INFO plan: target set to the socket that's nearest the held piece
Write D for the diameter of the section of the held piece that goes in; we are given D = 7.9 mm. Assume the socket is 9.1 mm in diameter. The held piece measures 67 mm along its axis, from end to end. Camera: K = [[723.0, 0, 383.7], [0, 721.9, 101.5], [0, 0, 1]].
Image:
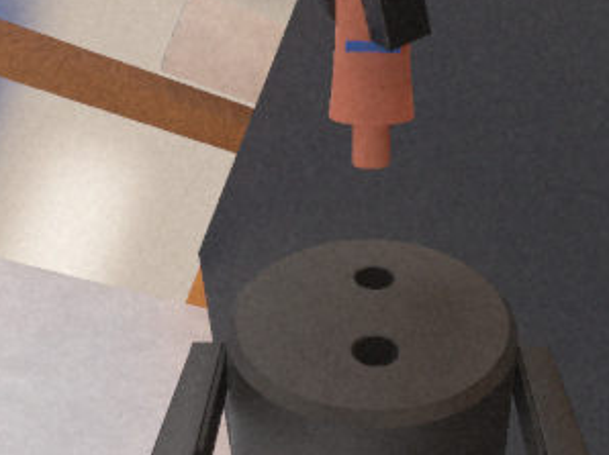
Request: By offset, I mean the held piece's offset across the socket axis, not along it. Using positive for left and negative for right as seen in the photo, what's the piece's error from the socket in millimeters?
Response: +1.5 mm
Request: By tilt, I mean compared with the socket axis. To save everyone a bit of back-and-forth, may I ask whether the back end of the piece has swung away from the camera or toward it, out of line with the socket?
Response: Away
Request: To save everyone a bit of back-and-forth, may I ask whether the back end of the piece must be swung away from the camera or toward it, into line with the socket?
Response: Toward
